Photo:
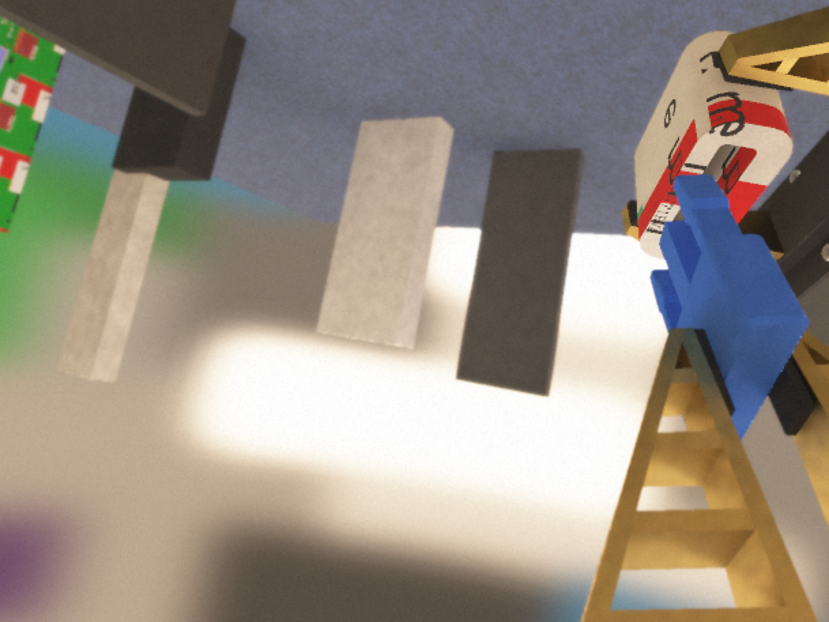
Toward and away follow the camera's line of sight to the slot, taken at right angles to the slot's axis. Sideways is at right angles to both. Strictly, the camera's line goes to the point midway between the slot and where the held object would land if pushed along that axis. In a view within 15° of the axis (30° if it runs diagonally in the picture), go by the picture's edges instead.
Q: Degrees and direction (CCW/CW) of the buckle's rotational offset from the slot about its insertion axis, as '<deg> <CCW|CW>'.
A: 9 CCW
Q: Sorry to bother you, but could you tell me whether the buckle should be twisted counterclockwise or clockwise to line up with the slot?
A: Clockwise
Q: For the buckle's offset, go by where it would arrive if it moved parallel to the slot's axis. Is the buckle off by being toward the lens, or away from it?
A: Toward the lens, 7.6 mm.
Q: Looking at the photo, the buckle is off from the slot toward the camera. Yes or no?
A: Yes
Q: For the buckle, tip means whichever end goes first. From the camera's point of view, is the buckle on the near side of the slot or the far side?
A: The near side.
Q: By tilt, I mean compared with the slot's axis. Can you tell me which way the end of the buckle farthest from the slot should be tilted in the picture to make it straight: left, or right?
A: Left
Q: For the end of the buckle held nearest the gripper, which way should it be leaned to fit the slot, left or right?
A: left
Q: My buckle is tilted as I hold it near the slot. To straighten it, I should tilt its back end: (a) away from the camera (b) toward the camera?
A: a
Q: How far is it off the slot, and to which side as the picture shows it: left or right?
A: 6.7 mm to the left
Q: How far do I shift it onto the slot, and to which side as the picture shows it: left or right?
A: 6.7 mm to the right
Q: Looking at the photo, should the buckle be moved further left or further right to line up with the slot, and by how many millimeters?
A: Further right, 6.7 mm
